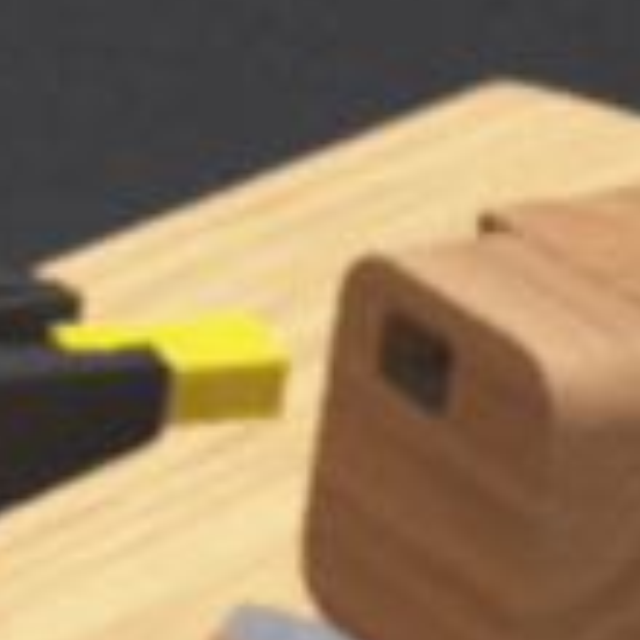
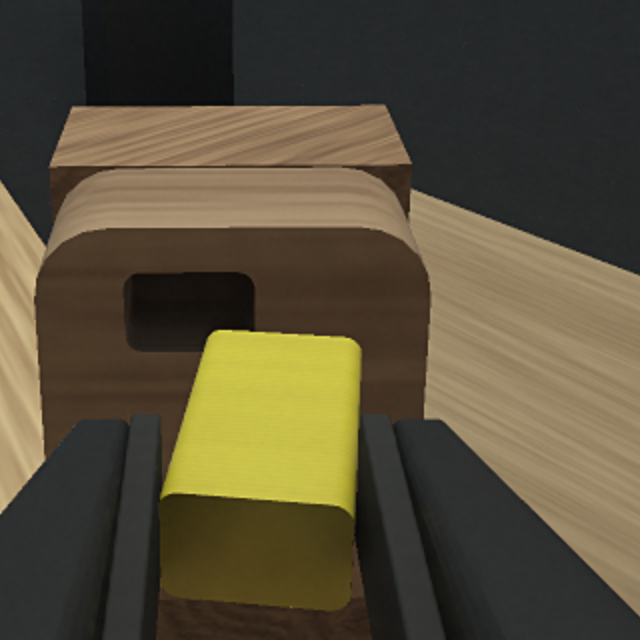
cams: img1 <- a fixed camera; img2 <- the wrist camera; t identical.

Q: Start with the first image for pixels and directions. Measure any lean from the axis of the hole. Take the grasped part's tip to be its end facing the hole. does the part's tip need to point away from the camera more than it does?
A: yes

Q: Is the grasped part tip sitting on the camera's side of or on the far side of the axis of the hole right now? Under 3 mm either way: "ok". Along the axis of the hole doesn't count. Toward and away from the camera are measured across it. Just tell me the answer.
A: Camera's side

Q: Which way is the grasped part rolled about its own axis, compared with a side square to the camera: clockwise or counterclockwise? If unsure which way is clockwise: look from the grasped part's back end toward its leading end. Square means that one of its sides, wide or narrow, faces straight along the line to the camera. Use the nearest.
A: Clockwise
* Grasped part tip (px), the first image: (261, 364)
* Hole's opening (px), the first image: (414, 362)
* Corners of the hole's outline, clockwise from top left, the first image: (386, 302), (456, 347), (443, 423), (374, 376)
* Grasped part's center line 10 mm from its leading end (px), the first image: (188, 370)
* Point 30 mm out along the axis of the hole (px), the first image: (218, 393)
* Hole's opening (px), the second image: (189, 312)
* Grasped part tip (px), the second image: (282, 378)
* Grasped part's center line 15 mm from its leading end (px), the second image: (268, 464)
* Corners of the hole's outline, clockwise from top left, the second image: (122, 272), (255, 272), (254, 351), (125, 351)
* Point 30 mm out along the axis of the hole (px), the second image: (183, 446)
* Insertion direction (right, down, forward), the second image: [0.00, -0.35, 0.94]
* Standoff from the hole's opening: 31.0 mm
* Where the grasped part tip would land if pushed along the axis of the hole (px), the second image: (269, 249)
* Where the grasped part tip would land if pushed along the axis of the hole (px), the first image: (468, 331)
